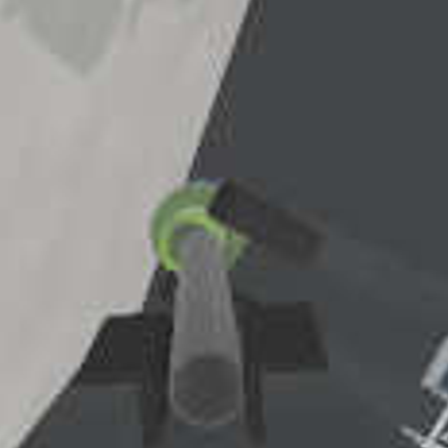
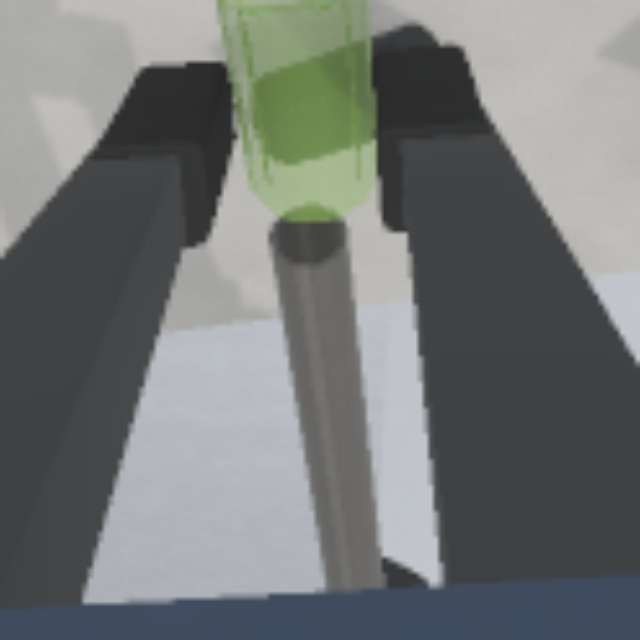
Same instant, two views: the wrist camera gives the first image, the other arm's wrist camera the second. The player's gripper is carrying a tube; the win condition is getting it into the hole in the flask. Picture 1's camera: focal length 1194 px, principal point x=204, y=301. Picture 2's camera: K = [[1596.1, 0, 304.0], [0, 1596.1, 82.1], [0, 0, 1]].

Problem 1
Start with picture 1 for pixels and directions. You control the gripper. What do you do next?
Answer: Tilt the tube's tail end 3° left, pivoting on its tip. Shift the tube 3 mm left. Then guide it straight in.

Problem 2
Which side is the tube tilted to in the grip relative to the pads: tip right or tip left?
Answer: left
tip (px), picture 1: x=200, y=248
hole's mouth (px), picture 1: x=189, y=245
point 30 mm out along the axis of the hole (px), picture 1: x=182, y=257
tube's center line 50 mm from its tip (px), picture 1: x=202, y=280
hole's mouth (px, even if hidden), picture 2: x=313, y=168
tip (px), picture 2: x=308, y=235
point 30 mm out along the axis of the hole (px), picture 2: x=332, y=313
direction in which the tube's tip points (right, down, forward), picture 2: [-0.08, -0.68, -0.73]
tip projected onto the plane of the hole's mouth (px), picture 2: x=301, y=187
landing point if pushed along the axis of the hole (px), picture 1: x=202, y=245

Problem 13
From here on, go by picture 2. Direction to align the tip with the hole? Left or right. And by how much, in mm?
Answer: right, 2 mm

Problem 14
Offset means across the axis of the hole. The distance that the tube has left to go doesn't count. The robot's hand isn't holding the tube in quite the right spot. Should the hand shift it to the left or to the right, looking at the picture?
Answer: It should shift it to the right.
